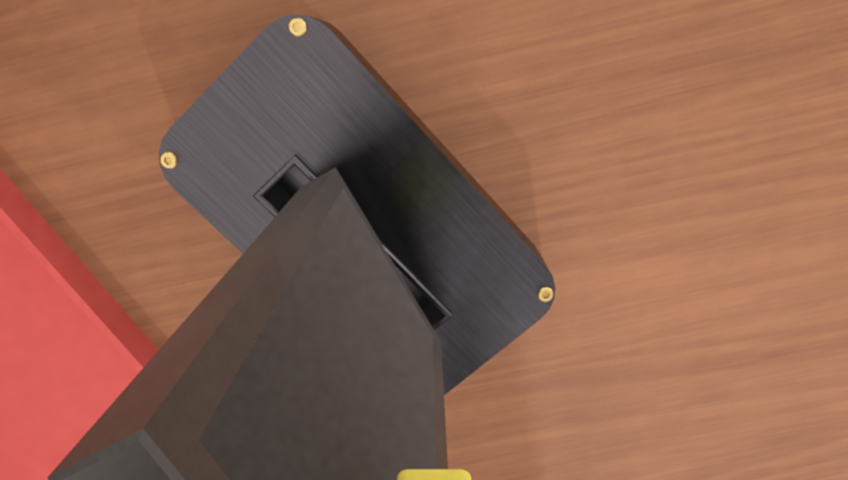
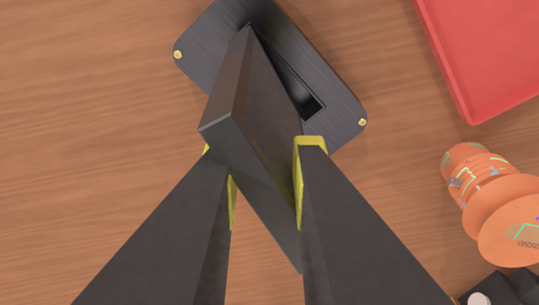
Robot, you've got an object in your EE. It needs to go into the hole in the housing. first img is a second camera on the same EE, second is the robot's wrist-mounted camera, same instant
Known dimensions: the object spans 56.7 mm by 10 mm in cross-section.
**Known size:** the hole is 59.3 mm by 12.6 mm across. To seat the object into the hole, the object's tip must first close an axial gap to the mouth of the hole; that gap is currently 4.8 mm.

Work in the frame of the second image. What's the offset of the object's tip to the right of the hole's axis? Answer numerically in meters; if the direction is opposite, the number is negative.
-0.006
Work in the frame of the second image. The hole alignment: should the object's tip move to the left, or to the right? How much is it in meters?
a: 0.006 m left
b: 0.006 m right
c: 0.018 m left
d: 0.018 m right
b
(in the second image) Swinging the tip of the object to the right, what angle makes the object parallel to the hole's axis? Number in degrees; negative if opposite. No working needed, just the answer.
0
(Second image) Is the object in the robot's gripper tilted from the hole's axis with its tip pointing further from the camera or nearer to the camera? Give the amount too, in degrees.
0°
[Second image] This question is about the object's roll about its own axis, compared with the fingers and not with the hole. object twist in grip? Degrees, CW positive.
-29°
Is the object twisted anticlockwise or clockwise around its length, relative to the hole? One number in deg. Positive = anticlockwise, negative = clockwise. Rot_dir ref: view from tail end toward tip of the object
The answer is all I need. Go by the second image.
-14
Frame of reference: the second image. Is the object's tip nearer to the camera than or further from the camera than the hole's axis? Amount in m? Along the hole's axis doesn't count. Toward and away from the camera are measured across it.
Nearer, 0.001 m
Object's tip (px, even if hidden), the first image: x=374, y=266
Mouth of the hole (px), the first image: x=355, y=258
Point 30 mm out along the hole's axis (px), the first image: x=341, y=302
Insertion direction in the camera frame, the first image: [0.00, -0.31, 0.95]
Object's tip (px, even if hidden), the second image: x=268, y=78
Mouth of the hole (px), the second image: x=279, y=77
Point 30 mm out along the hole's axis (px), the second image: x=280, y=96
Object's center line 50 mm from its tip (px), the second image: x=268, y=116
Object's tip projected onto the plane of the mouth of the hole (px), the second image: x=268, y=75
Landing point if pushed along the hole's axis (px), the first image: x=376, y=260
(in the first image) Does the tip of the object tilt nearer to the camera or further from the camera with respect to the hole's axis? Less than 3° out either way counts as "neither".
neither
